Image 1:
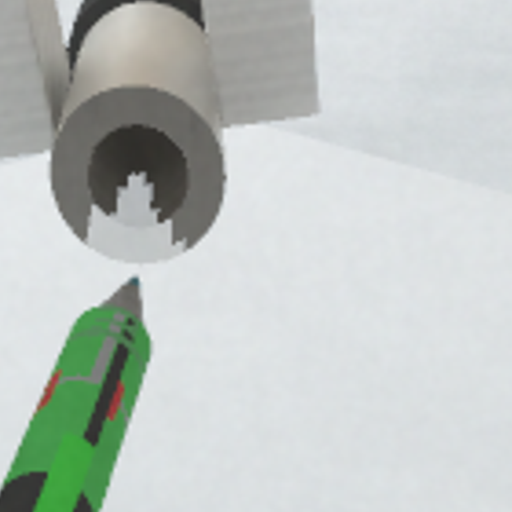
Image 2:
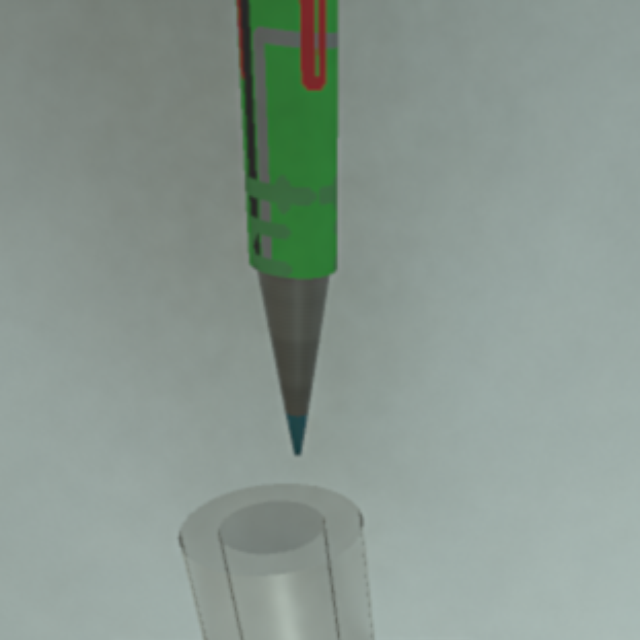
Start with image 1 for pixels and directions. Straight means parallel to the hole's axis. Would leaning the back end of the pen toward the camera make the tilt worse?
No
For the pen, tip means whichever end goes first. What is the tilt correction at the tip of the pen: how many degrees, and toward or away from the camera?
3° away from the camera
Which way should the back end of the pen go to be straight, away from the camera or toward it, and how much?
Toward the camera, 3 degrees.
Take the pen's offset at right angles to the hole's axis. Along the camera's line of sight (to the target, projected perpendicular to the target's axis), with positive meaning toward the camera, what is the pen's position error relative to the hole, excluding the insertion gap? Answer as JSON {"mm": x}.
{"mm": -9}
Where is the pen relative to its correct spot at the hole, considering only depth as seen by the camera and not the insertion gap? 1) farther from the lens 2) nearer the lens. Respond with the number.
1
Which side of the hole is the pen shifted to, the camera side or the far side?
The far side, 9 mm.
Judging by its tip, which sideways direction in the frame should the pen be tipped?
Left
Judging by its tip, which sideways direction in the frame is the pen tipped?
Right
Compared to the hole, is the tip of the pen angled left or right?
Right.
